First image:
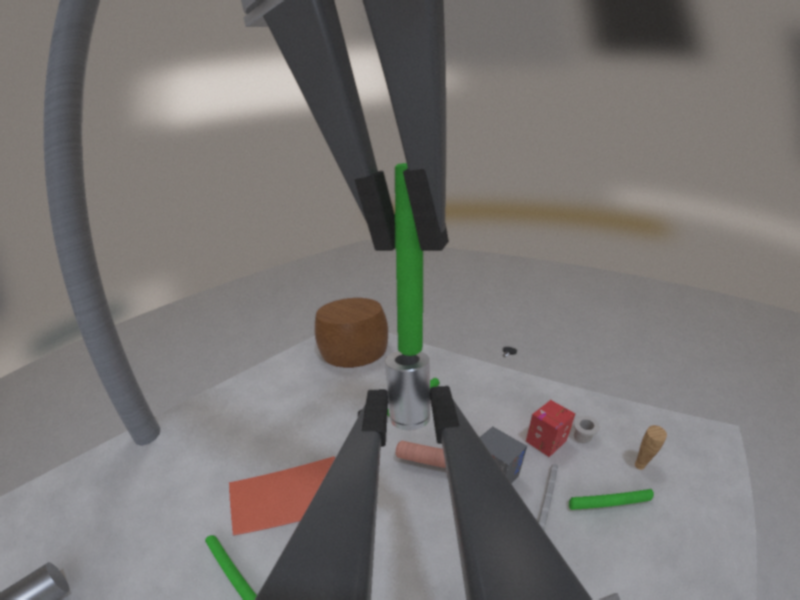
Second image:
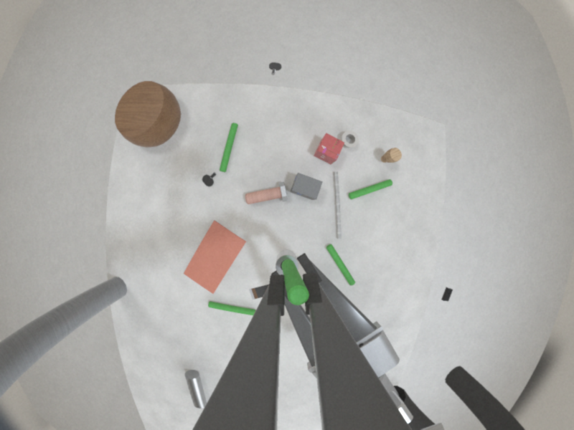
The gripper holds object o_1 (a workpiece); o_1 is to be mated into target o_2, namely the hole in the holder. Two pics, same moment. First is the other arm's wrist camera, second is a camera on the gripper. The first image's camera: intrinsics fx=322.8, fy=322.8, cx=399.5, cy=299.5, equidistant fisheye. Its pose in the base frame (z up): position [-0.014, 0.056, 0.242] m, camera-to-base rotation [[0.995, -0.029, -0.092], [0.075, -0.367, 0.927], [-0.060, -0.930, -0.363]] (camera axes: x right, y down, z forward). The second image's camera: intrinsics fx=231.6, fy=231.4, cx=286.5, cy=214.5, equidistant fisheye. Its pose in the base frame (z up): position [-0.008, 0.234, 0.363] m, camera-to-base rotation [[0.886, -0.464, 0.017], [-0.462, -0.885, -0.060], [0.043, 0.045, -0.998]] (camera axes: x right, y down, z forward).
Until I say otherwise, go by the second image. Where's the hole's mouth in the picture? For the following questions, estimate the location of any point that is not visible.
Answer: [287, 266]
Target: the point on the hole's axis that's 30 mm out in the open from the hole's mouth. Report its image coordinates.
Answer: [287, 274]
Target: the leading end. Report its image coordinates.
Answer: [288, 265]
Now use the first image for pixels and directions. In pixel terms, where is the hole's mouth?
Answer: [407, 359]
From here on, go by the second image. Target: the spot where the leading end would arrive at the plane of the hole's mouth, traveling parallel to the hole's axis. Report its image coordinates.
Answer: [288, 264]
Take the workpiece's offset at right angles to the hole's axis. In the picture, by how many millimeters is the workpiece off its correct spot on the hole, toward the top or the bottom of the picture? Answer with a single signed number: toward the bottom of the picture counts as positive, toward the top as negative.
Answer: -1.4 mm
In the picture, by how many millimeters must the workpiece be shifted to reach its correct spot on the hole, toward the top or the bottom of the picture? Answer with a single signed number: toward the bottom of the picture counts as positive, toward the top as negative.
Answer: +1.4 mm
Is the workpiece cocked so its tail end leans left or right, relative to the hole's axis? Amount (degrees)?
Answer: 3° right
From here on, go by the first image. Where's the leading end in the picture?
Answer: [410, 351]
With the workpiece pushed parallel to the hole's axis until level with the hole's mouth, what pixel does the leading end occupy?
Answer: [410, 358]
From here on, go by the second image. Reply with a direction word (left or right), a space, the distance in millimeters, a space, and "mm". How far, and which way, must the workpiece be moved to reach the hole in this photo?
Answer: left 1.0 mm
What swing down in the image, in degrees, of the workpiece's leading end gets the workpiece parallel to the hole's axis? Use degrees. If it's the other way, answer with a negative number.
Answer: 0
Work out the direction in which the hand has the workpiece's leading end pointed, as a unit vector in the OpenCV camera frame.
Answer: [-0.06, 0.01, 1.00]
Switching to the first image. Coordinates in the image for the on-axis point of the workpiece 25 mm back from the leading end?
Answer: [409, 299]
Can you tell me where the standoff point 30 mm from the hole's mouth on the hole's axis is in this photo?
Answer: [403, 296]
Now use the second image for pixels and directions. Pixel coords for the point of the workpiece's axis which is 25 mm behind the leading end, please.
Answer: [290, 271]
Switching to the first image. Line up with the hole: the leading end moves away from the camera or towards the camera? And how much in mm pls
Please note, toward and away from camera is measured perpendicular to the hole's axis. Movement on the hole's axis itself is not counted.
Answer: 0.7 mm towards
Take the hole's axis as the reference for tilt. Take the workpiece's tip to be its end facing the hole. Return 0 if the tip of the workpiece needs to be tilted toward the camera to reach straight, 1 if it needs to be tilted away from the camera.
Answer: 0
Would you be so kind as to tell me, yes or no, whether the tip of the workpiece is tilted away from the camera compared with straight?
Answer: Yes
